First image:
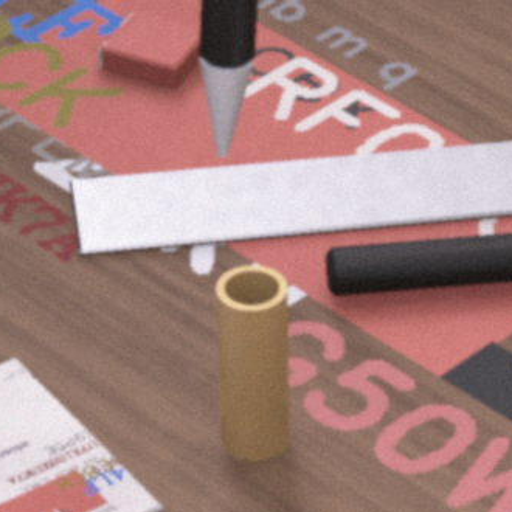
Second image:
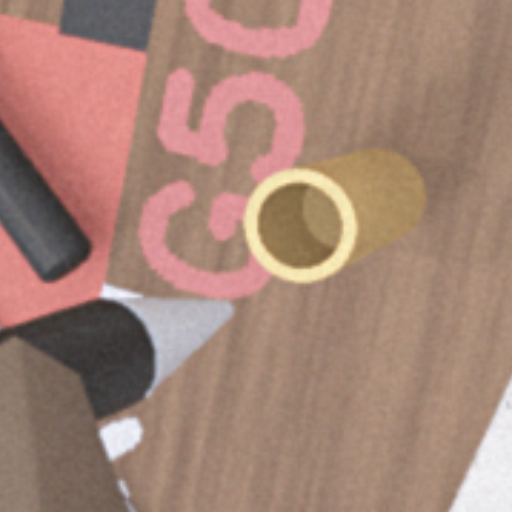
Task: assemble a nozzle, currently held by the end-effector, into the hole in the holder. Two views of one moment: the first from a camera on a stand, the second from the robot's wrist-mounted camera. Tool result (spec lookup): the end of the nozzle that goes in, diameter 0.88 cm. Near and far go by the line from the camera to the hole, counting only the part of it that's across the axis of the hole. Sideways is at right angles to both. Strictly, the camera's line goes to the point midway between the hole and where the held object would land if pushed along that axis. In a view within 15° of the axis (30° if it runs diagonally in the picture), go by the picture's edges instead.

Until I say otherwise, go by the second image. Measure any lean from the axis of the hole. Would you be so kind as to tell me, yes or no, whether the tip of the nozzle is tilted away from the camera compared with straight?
No
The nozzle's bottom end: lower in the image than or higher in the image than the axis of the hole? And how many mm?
lower, 5 mm
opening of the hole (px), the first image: (251, 287)
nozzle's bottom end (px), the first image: (222, 155)
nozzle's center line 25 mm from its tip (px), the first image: (229, 13)
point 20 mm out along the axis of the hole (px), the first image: (249, 192)
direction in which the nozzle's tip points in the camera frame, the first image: [-0.07, 0.87, 0.49]
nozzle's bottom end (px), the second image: (224, 309)
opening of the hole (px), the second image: (299, 225)
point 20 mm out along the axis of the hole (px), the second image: (236, 249)
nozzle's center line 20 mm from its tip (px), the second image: (93, 359)
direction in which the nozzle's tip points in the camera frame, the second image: [0.65, -0.11, 0.75]
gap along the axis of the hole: 27 mm
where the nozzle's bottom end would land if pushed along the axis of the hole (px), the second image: (310, 267)
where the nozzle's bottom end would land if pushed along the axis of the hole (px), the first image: (225, 282)
